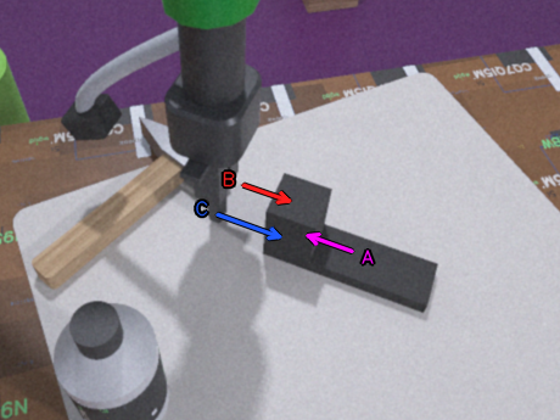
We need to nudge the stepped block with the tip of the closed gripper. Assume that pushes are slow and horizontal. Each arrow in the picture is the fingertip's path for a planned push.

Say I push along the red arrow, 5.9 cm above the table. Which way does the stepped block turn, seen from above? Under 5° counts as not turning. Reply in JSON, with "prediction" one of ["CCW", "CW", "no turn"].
{"prediction": "no turn"}
